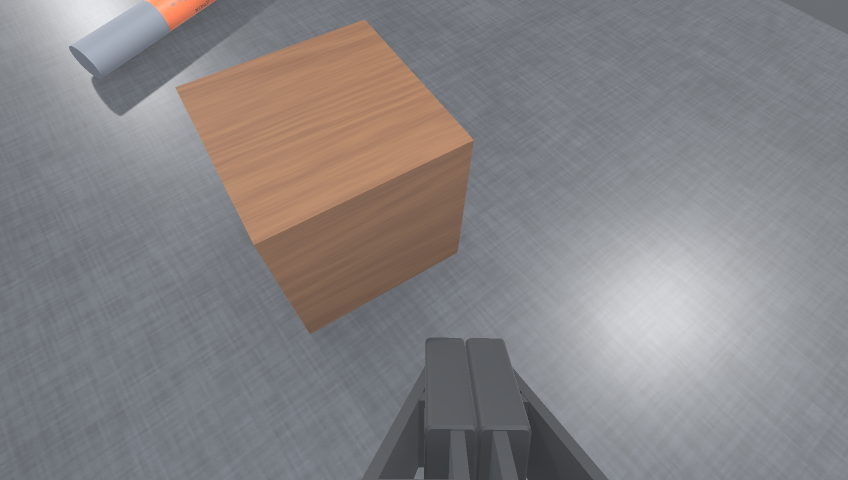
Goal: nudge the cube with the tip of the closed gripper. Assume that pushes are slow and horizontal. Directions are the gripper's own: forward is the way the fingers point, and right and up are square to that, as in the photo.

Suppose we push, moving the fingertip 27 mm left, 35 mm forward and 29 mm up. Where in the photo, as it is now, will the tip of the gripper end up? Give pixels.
(365, 214)

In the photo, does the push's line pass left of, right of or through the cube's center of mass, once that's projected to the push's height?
Through it

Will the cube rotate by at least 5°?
No.

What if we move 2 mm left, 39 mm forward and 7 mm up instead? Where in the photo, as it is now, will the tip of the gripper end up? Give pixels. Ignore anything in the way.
(448, 277)

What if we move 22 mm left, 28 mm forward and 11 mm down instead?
(381, 343)

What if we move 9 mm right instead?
(500, 371)

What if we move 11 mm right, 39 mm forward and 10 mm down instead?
(487, 324)
